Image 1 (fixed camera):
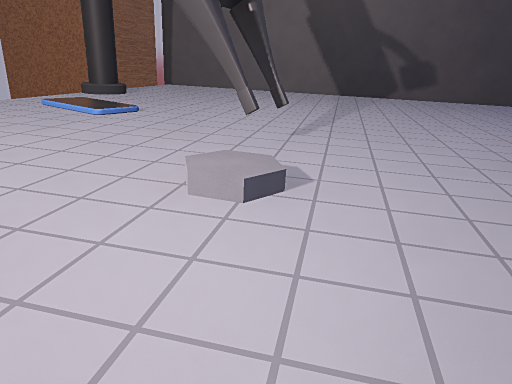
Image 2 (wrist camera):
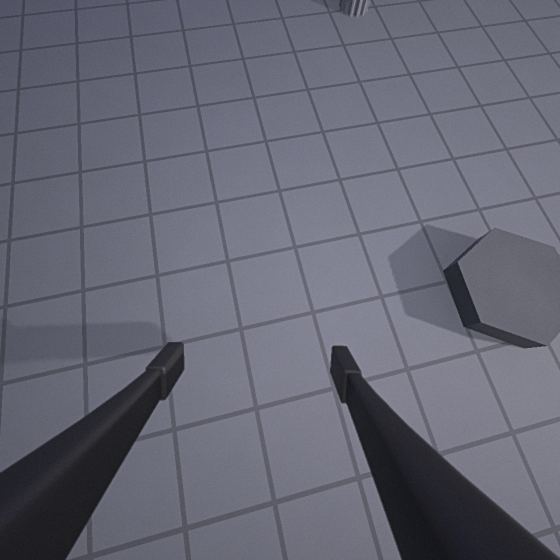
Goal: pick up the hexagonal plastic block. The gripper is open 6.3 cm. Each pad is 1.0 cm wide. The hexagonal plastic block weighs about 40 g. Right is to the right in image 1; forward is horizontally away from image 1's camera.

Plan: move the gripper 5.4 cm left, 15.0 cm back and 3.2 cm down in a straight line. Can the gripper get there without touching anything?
No.
